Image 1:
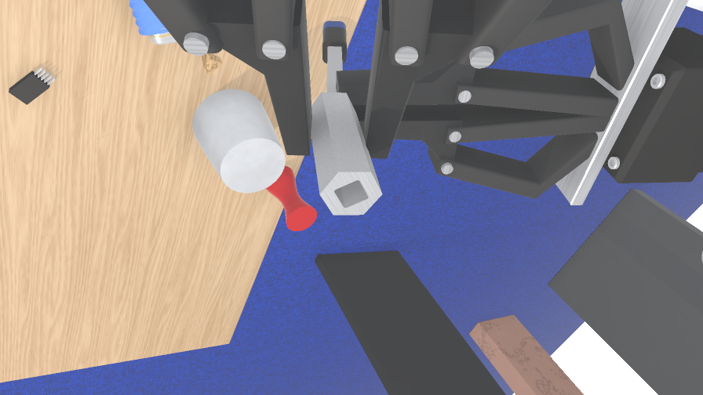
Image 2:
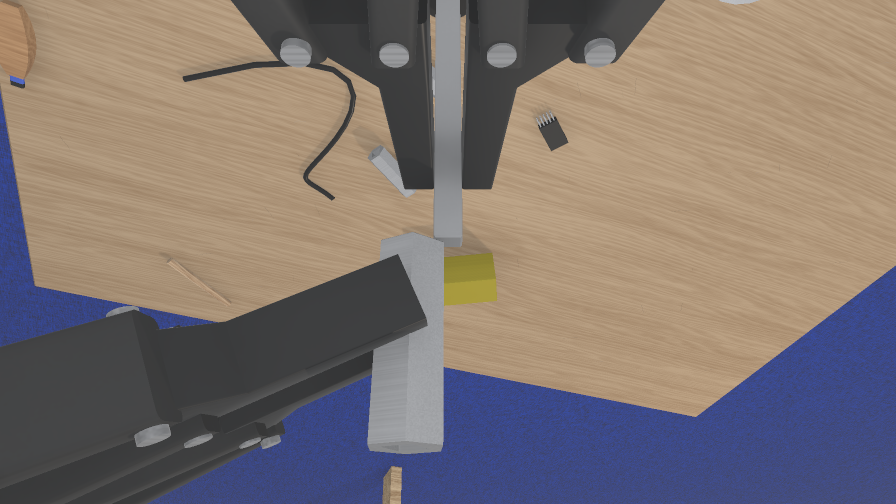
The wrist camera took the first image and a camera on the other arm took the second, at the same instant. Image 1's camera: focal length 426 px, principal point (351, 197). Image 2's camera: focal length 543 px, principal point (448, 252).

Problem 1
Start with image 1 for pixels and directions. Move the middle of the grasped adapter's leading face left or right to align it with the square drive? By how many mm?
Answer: Right, 1 mm

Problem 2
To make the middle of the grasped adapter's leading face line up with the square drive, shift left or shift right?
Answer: Right

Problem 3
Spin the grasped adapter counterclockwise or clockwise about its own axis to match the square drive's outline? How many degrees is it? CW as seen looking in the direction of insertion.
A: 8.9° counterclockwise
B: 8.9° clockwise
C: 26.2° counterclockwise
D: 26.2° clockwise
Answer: D

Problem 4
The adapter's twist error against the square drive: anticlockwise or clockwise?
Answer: The twist error is anticlockwise.

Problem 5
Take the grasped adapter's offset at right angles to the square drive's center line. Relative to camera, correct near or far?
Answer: Far

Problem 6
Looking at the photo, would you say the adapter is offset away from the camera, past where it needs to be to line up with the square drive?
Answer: No
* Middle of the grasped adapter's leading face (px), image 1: (332, 111)
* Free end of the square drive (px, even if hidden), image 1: (335, 131)
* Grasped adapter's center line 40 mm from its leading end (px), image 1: (350, 189)
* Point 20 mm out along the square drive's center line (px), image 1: (335, 166)
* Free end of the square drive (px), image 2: (448, 242)
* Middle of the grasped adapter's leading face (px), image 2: (412, 248)
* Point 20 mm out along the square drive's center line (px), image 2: (448, 331)
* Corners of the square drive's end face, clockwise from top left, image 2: (435, 237), (460, 237), (459, 247), (436, 247)
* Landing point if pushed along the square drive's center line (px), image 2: (412, 244)
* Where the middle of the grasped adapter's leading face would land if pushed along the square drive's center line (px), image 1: (332, 110)

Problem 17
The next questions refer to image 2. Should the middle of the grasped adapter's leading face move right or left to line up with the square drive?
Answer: Right

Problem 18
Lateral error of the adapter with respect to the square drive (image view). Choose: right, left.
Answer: Left
